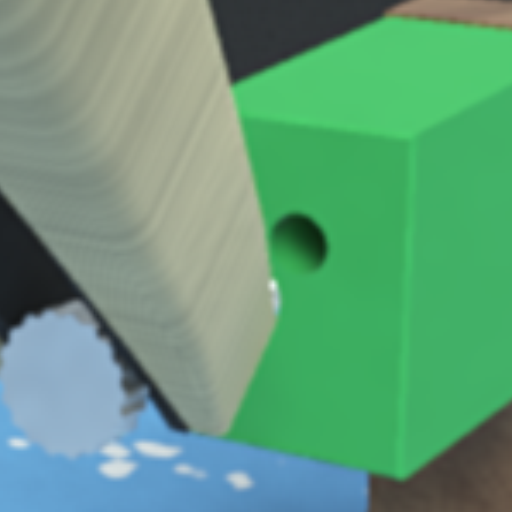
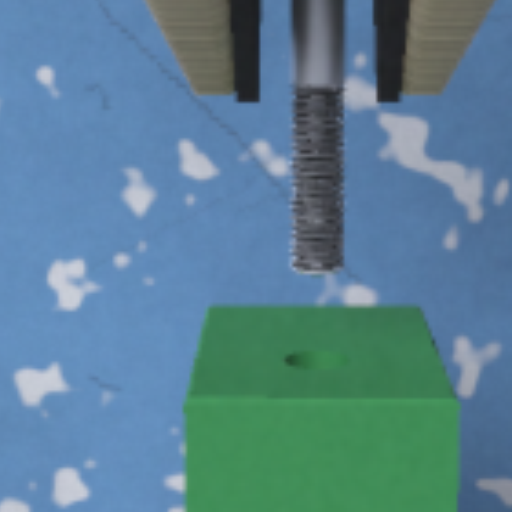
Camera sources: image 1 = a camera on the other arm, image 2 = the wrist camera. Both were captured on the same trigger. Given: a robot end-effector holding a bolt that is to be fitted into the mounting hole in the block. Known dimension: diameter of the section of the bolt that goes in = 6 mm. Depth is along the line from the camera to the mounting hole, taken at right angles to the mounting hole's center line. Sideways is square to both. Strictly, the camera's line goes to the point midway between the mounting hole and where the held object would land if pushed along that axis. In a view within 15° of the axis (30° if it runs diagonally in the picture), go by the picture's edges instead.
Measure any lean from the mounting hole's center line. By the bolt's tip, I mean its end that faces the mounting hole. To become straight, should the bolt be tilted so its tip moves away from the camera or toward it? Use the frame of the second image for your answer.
It should be tilted so its tip moves toward the camera.
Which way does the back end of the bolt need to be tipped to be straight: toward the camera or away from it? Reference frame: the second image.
The back end needs to be tipped away from the camera.
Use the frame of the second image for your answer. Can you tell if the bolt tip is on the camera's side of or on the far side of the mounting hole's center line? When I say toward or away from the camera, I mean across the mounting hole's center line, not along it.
Far side
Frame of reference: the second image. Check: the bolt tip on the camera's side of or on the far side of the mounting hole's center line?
Far side
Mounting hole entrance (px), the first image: (298, 244)
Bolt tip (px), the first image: (256, 298)
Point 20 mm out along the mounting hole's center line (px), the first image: (207, 294)
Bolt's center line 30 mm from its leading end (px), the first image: (109, 363)
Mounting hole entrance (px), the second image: (316, 360)
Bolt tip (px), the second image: (317, 268)
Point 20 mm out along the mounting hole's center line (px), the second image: (317, 174)
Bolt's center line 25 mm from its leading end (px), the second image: (318, 37)
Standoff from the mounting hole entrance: 9.2 mm
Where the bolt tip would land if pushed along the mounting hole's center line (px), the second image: (316, 351)
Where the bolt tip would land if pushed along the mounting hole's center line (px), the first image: (297, 274)
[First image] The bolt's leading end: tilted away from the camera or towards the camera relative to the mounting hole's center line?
Away
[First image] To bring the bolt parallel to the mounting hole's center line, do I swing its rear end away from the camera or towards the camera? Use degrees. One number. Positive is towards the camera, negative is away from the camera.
-2
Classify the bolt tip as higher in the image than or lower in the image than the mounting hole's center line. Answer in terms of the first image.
Lower
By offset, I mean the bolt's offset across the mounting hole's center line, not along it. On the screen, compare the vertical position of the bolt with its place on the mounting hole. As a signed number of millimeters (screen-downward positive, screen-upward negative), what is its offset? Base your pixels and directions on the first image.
+2.8 mm
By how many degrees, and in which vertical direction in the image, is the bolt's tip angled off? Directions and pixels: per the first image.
3° down
